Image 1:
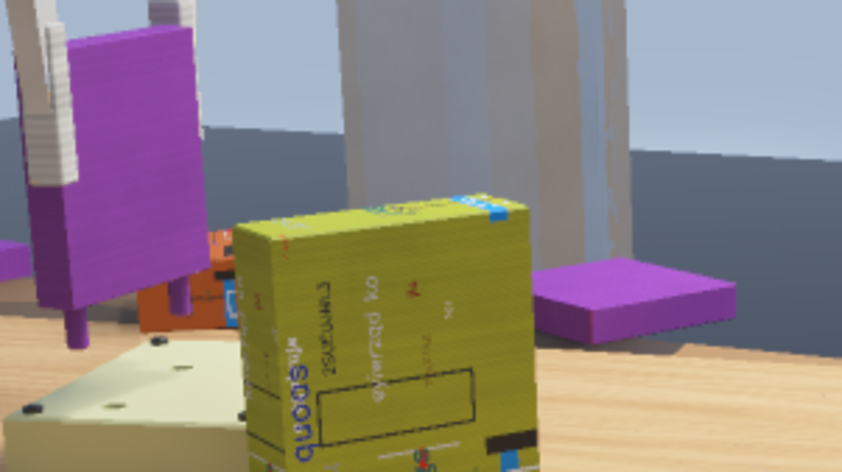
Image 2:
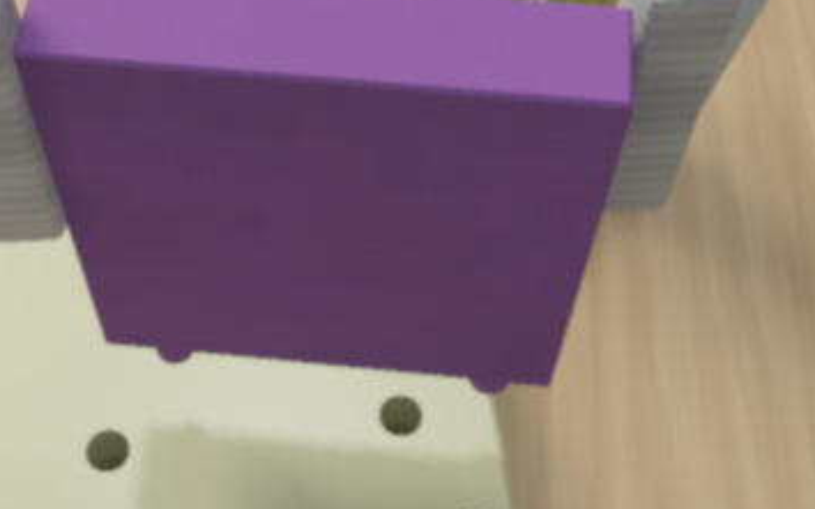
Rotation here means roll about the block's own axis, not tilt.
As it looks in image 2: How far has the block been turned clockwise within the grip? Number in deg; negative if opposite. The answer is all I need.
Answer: 9

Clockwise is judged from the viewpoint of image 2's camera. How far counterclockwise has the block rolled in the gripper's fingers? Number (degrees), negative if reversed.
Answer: -9
